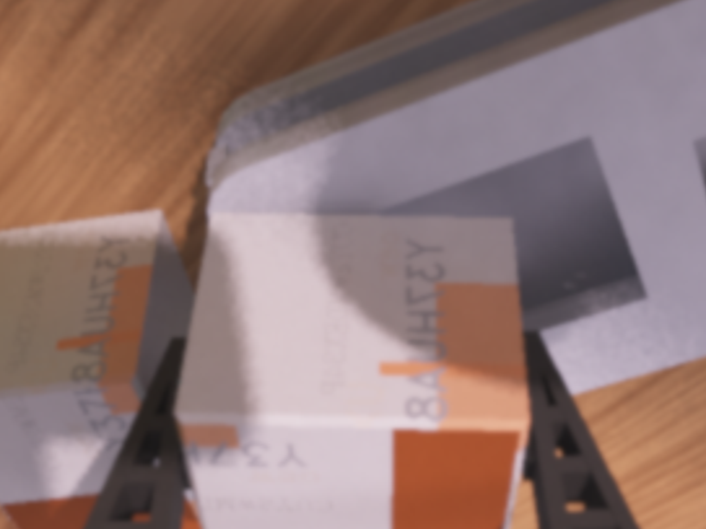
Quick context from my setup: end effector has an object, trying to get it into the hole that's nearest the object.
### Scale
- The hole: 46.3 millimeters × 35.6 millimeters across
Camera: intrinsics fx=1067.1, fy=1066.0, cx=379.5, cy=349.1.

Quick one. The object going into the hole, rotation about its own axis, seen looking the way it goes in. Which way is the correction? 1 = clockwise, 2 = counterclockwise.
2
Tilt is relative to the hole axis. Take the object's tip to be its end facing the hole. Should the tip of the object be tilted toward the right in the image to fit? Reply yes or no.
no
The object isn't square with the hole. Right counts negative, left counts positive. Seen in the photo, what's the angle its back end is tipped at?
3.3°
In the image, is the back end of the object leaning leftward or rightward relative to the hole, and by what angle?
Leftward, 3.3°
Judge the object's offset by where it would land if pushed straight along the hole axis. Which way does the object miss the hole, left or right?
left
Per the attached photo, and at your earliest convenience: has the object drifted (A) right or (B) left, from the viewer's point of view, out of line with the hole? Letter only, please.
B
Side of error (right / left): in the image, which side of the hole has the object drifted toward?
Left
